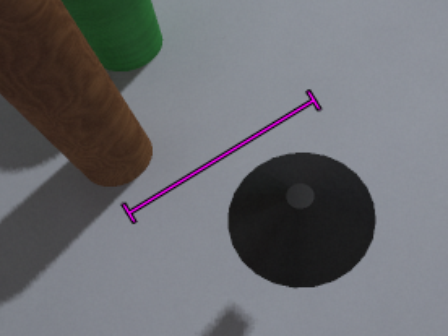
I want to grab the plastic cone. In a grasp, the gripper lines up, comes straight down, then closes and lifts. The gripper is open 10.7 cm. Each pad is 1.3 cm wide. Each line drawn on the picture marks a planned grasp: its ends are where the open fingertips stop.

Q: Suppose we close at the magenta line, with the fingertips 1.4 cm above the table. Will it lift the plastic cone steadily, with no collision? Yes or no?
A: No
